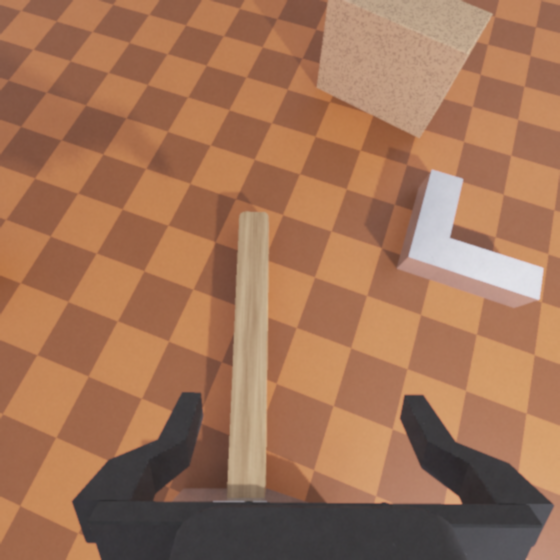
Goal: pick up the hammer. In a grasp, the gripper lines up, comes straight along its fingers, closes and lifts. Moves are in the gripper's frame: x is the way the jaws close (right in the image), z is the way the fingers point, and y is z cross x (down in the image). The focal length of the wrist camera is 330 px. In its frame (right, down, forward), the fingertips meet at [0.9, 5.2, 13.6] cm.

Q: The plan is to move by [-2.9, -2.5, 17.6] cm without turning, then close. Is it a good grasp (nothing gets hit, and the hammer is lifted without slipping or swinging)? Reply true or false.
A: false
